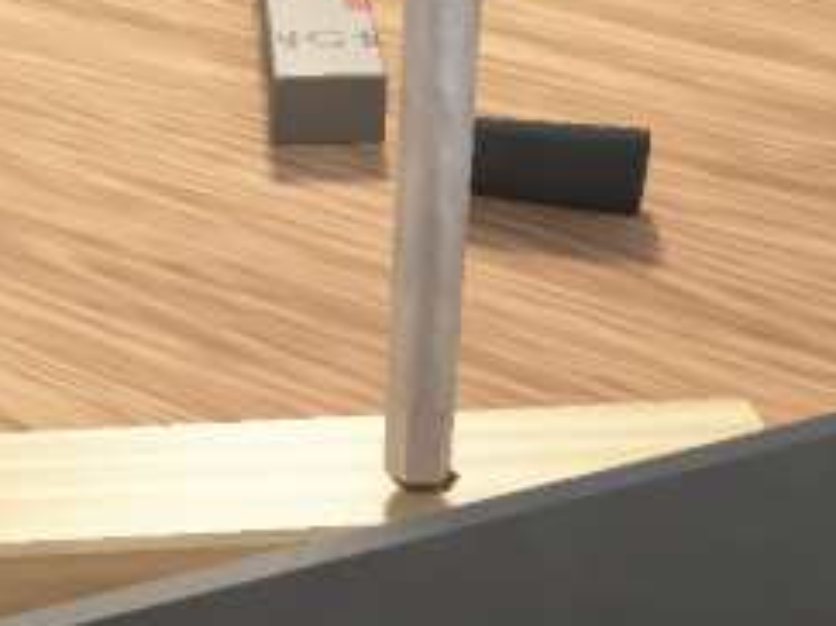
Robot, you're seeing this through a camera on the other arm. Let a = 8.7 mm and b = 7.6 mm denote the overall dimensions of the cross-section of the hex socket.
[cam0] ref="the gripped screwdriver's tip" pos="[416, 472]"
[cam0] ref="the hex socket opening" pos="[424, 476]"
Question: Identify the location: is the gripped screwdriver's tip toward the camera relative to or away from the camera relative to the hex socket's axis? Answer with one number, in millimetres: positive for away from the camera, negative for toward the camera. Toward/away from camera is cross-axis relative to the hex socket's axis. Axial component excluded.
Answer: -2.6

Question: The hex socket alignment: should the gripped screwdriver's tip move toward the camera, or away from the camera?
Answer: away

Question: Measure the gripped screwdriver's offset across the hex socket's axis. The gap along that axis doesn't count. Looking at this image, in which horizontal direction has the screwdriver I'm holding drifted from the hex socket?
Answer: To the left.

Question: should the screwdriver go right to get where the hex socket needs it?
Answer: yes
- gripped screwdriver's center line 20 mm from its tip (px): [425, 313]
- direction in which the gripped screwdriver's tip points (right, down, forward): [0.03, 0.85, 0.52]
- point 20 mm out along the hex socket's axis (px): [435, 323]
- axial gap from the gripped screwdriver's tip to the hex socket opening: 2.1 mm
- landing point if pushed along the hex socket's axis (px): [415, 487]
